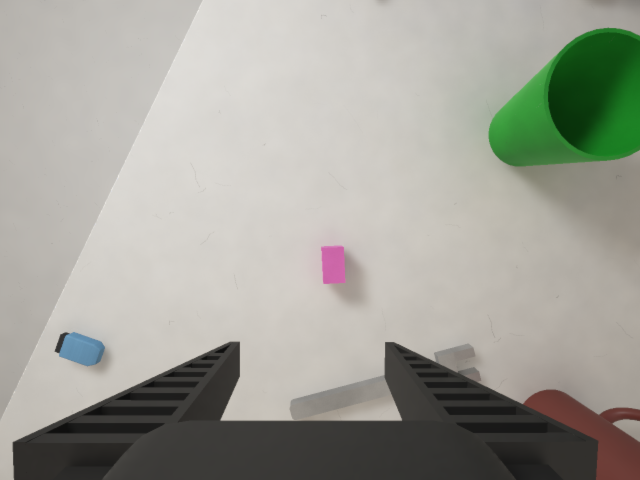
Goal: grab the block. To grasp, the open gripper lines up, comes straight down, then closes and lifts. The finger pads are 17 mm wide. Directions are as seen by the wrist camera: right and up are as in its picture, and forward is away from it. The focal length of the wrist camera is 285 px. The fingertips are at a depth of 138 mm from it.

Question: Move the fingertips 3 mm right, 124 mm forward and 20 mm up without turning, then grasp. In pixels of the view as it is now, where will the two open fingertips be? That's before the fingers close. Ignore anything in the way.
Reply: [280, 280] and [356, 281]

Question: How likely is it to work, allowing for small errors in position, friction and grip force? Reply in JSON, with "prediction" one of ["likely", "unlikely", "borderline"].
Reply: {"prediction": "unlikely"}

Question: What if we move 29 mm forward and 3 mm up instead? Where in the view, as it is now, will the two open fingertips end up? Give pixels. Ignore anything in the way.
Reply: [253, 332] and [373, 333]

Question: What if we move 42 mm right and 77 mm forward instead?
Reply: [324, 316] and [416, 316]
